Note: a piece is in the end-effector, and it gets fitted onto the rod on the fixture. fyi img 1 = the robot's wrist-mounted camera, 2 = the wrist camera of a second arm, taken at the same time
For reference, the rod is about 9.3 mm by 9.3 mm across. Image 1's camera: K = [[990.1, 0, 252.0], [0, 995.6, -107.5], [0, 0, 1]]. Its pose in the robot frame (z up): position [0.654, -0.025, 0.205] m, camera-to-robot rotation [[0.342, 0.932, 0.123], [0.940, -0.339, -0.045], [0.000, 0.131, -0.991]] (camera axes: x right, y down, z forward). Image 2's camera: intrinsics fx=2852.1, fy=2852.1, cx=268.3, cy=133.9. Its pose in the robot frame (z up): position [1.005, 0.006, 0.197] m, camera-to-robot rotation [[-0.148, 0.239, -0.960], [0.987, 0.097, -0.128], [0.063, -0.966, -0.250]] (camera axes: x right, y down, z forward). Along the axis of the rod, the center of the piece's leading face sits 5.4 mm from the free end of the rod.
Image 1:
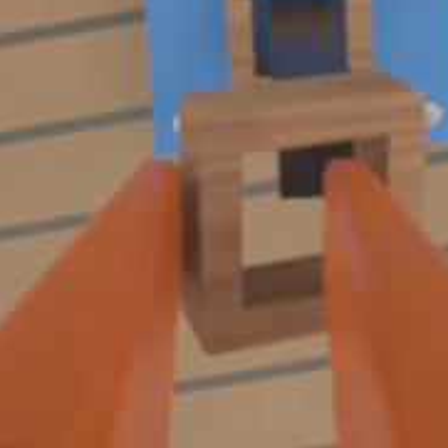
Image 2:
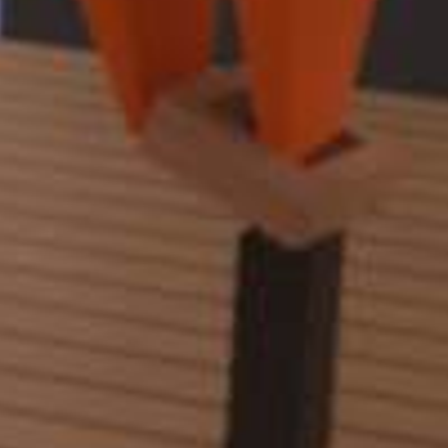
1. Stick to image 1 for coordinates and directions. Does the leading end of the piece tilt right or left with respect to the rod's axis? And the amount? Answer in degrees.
20° left
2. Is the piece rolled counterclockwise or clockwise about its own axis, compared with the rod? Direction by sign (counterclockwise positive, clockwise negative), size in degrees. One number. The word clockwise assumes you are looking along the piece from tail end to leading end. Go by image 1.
-3
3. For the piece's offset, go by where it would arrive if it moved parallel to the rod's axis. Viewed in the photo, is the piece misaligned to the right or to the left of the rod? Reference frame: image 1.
Left
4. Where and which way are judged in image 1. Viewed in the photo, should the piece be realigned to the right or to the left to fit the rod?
Right
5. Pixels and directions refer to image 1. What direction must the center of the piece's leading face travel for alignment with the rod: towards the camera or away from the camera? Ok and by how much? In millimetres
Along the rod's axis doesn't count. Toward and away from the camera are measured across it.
1 mm towards
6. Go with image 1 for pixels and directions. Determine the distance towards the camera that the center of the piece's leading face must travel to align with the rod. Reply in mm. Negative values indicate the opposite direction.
1
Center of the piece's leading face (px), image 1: (287, 188)
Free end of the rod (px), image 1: (321, 156)
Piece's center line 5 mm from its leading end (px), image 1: (306, 209)
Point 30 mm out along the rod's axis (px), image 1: (349, 311)
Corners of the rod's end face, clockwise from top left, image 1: (276, 115), (364, 111), (367, 196), (279, 199)
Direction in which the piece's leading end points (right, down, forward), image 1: [-0.34, -0.11, 0.94]
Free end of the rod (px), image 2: (292, 230)
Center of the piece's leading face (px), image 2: (260, 180)
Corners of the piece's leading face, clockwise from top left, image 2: (130, 150), (229, 115), (385, 210), (294, 252)
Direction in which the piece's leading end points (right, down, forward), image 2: [-0.36, 0.85, 0.38]
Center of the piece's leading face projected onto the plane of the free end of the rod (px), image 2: (257, 226)
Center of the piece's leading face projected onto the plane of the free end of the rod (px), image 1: (285, 167)
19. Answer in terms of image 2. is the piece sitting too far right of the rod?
no
